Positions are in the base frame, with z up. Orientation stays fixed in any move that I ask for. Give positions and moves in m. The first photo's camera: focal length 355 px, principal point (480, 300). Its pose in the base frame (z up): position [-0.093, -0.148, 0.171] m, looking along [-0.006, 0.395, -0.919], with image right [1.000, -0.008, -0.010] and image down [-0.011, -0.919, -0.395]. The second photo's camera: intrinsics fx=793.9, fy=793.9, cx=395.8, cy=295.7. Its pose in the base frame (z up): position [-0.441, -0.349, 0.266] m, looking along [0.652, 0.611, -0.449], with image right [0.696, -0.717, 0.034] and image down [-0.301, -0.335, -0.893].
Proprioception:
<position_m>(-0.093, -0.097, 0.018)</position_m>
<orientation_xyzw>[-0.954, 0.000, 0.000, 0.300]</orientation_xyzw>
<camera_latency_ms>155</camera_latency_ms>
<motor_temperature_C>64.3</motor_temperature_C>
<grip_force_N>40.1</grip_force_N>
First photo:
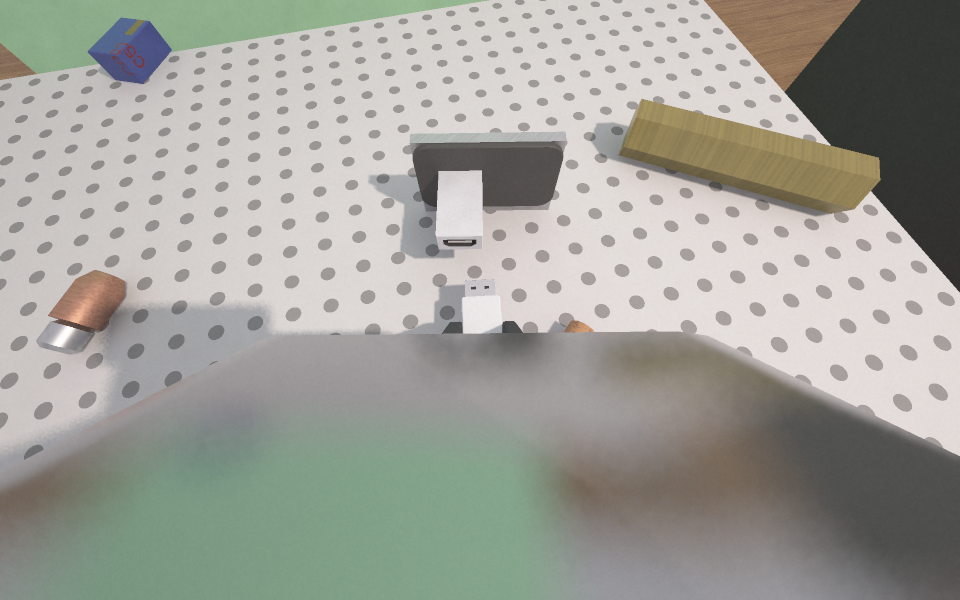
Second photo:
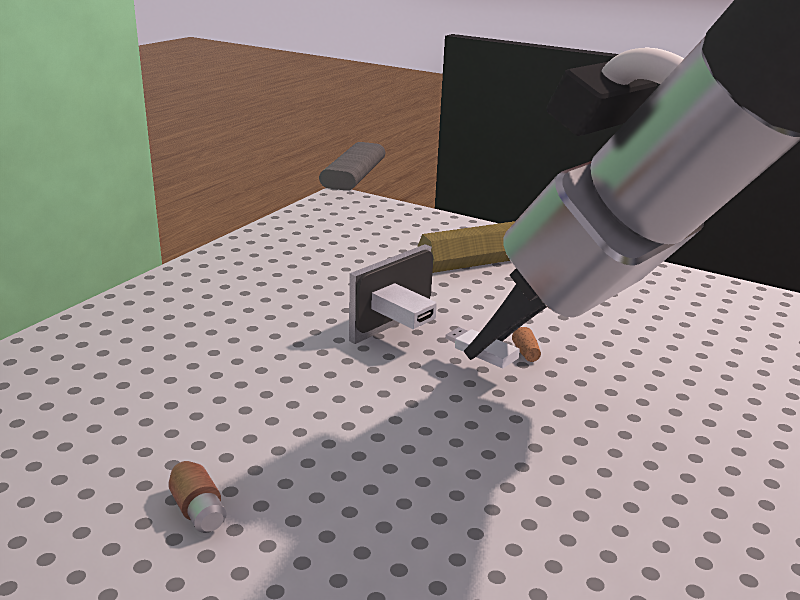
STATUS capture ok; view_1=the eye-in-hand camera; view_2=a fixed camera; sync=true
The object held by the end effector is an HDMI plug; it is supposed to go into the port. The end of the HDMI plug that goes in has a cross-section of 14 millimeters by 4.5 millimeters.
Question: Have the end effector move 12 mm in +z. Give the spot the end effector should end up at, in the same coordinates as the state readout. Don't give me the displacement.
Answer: (-0.093, -0.097, 0.030)
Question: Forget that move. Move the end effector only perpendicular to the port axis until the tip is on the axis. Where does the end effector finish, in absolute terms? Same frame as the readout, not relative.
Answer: (-0.102, -0.097, 0.028)
